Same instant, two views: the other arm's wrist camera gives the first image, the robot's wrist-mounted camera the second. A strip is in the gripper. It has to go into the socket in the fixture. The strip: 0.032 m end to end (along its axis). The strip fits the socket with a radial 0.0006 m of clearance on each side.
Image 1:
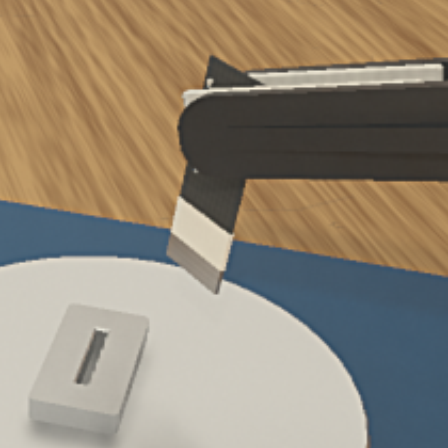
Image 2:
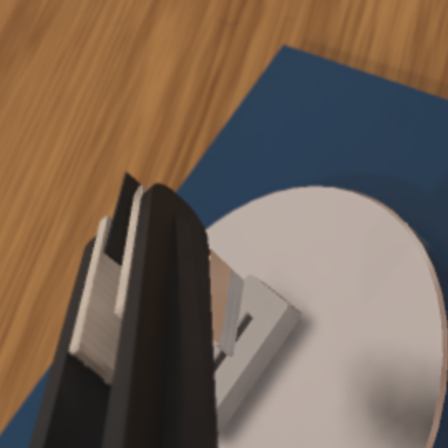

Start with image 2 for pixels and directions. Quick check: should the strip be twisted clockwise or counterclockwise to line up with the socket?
clockwise
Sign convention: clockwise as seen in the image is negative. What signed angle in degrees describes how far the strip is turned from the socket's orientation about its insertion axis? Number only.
42
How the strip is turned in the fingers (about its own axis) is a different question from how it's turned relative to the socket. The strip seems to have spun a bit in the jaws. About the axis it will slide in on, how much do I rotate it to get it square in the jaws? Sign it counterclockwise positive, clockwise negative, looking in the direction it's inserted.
27°
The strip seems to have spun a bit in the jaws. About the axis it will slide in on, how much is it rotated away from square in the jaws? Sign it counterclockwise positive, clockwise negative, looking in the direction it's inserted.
-27°
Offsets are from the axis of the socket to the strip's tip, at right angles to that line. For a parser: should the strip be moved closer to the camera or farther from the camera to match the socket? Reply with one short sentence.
It should be moved farther from the camera.
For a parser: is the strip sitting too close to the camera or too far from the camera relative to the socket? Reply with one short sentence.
It is too close to the camera.
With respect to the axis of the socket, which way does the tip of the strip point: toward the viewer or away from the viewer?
away
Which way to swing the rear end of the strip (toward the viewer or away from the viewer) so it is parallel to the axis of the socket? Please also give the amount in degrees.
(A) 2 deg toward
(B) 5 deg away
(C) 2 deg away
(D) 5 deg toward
B
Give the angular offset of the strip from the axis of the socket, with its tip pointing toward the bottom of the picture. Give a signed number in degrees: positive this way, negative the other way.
6
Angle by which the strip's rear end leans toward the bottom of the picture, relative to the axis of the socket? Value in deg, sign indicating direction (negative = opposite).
-6
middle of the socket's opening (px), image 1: [92, 355]
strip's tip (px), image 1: [191, 273]
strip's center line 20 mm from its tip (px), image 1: [220, 151]
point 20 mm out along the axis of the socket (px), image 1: [100, 249]
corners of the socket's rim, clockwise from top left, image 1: [96, 328], [108, 330], [88, 384], [75, 381]
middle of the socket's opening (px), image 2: [225, 349]
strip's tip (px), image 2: [237, 317]
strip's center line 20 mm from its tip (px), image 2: [165, 253]
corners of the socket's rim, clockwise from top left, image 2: [246, 312], [252, 317], [204, 385], [199, 380]
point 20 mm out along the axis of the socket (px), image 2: [149, 304]
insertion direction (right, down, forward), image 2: [0.64, 0.53, 0.56]
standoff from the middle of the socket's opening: 13.8 mm
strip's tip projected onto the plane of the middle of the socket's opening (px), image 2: [289, 350]
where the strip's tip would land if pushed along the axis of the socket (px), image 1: [181, 344]
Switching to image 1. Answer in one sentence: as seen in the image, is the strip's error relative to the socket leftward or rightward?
Its error is rightward.
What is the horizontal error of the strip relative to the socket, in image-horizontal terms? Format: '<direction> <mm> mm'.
right 14.4 mm
